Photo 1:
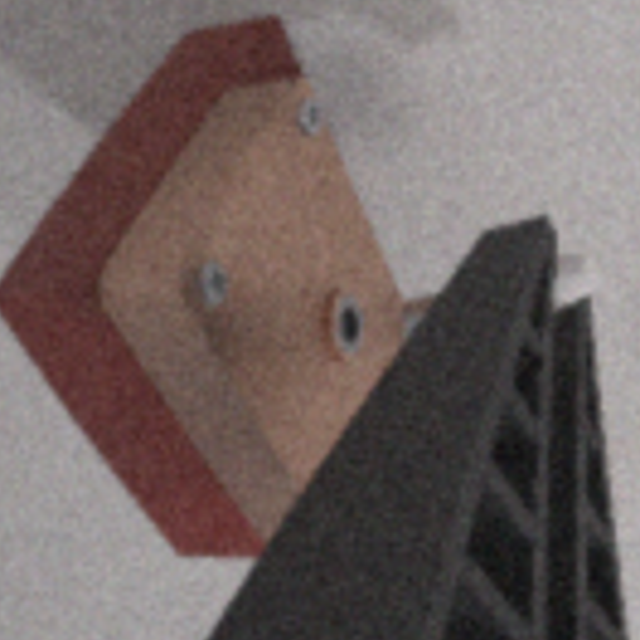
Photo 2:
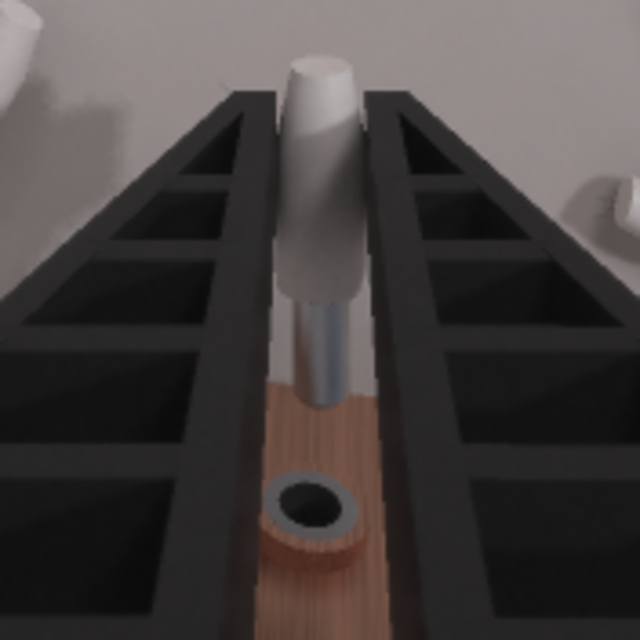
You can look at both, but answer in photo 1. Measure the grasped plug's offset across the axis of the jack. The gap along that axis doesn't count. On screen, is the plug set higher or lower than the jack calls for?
higher

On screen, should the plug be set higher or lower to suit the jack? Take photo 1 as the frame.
lower

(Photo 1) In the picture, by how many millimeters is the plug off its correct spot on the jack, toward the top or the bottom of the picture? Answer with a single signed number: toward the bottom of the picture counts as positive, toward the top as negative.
-1 mm

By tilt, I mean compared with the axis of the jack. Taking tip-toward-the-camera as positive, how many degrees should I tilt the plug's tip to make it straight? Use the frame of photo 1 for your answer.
2 degrees

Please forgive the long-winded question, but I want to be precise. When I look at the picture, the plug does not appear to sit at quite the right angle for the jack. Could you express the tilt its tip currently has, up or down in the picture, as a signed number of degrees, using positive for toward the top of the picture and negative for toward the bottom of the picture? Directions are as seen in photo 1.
-9°
